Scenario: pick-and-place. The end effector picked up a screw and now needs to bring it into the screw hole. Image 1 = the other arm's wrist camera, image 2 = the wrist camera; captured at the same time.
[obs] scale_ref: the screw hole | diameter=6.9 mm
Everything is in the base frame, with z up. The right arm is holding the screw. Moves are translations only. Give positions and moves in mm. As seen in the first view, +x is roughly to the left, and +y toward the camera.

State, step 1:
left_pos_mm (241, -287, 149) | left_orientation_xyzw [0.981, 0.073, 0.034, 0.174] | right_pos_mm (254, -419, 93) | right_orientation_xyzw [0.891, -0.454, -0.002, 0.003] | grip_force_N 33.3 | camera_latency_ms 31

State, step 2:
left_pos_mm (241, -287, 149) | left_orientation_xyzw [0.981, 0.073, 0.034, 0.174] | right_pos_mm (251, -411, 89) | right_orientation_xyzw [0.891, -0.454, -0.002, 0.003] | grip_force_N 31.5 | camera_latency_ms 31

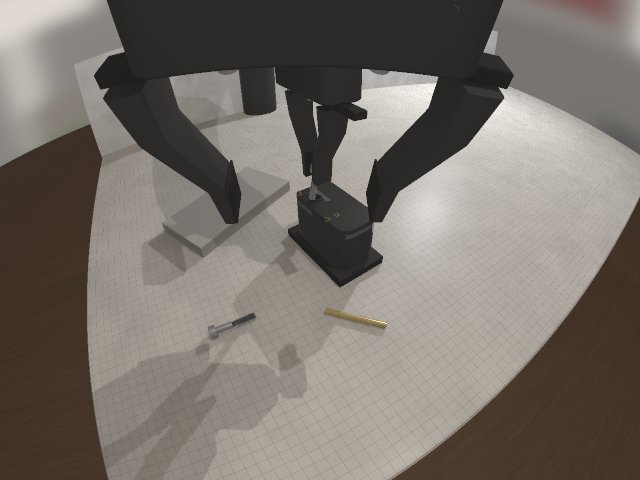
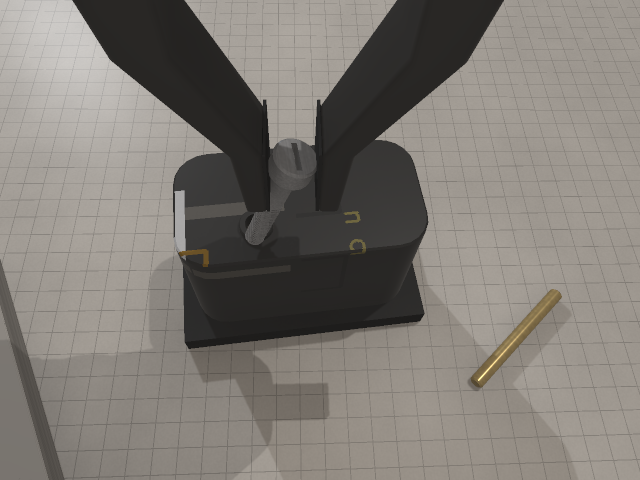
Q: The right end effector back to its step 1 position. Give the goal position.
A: (254, -419, 93)
